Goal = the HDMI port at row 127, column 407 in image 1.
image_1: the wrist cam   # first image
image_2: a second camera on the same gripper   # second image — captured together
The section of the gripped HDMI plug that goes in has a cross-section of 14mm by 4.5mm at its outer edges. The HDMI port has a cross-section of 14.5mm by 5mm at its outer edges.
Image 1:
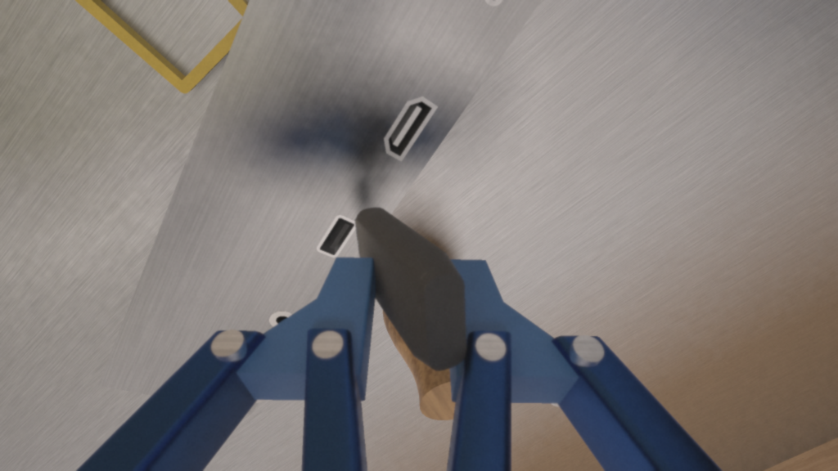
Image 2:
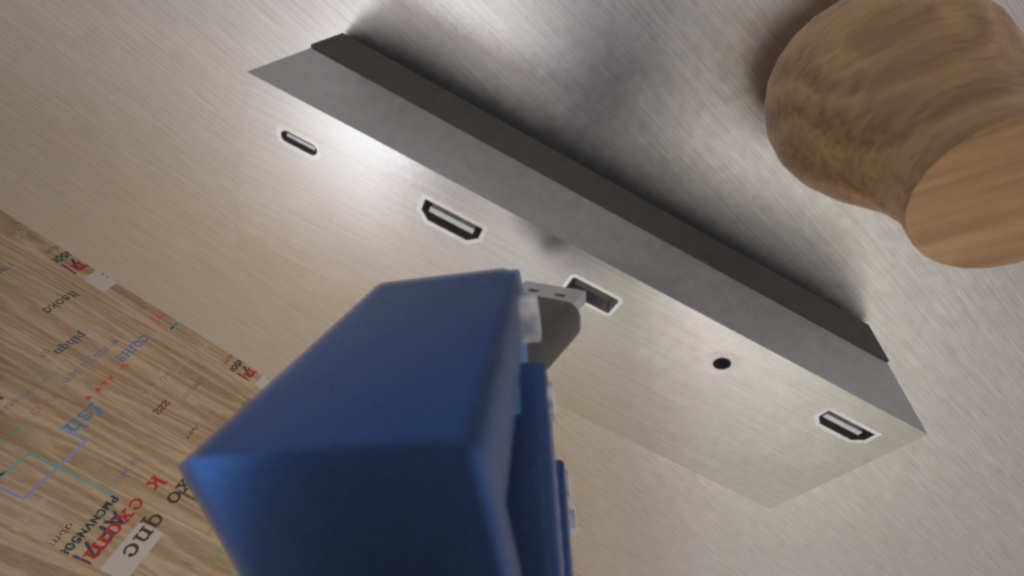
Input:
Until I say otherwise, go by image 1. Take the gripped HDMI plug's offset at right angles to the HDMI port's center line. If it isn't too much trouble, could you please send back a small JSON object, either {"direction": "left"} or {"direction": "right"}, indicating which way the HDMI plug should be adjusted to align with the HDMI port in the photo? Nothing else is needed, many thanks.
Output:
{"direction": "right"}
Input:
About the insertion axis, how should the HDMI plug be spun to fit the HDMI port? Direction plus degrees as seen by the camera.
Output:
CW 34°
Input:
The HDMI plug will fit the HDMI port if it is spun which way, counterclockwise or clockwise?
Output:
clockwise
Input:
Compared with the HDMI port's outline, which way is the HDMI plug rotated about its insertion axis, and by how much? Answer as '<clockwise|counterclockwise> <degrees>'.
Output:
counterclockwise 34
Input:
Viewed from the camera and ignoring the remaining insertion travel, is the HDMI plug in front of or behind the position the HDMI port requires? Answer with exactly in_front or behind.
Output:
behind
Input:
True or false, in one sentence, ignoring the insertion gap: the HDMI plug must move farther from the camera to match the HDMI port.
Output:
False, it must not move farther from the camera.
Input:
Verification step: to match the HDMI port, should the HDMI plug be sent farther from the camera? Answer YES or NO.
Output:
NO
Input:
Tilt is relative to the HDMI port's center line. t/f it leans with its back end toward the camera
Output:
true
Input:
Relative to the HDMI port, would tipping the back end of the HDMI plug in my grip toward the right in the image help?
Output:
No
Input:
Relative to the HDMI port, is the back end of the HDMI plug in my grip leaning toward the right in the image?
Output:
Yes
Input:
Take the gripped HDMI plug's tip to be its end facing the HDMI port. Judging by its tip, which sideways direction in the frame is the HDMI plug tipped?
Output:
Left
